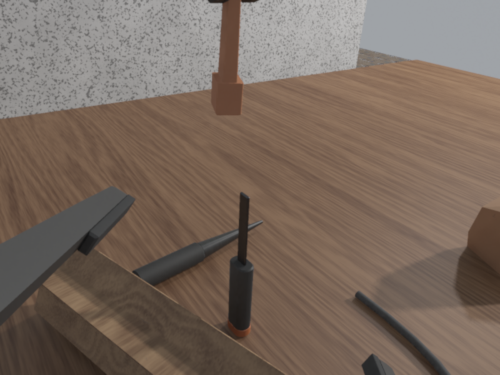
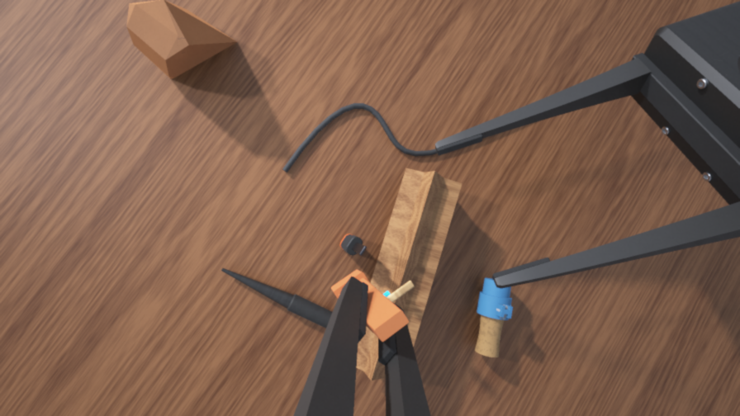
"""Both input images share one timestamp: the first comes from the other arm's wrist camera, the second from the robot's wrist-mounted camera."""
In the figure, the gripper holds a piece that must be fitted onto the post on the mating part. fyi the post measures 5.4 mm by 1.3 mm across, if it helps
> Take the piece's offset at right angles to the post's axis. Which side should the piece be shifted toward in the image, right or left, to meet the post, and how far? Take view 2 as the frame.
Right, 10.5 mm

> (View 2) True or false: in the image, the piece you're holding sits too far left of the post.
True

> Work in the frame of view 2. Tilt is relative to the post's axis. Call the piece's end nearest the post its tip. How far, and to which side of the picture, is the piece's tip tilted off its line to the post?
2° to the left

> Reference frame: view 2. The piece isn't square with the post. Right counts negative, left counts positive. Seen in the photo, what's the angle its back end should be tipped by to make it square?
2°

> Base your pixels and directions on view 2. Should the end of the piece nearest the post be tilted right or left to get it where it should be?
right

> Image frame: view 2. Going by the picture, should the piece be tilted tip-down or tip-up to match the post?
tip-up

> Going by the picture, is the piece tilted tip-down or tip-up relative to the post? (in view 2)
tip-down

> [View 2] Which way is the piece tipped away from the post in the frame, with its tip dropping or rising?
dropping

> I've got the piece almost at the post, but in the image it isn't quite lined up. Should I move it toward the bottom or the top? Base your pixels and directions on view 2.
top

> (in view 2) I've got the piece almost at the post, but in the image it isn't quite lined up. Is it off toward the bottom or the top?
bottom

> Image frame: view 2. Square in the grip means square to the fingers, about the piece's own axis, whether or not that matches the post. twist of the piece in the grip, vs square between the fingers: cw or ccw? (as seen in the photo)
cw

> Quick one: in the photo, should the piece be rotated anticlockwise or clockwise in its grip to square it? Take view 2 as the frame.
It should be rotated anticlockwise in its grip.

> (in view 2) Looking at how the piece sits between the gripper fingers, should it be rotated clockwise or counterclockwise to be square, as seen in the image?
Counterclockwise

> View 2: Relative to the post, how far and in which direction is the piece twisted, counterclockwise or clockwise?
It's twisted 23° clockwise.

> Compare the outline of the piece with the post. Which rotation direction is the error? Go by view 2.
Clockwise

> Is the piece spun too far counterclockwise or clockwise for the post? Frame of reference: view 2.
Clockwise
